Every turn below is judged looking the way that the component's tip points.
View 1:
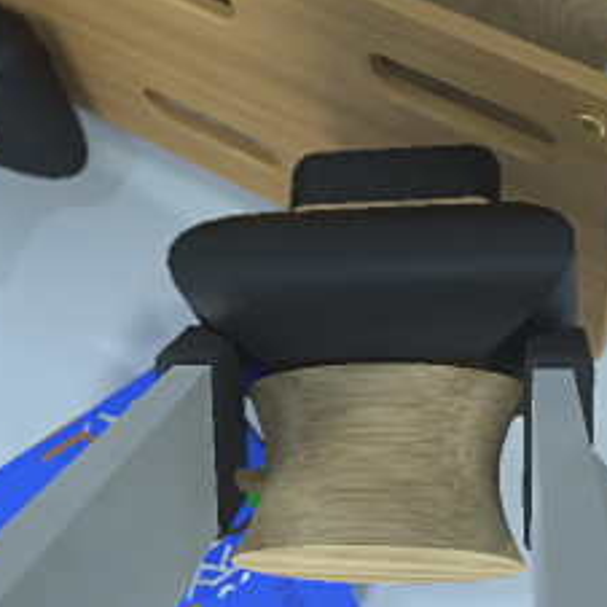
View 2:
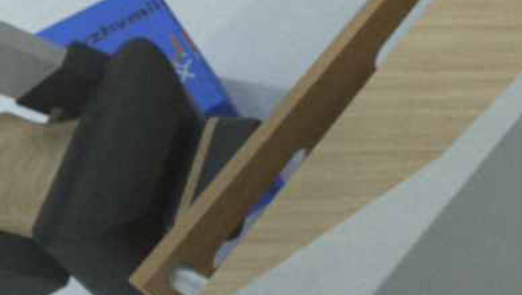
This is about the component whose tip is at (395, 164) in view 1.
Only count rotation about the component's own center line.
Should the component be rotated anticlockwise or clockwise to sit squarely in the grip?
clockwise
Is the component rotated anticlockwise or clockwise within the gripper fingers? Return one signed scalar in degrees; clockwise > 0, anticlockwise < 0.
-4
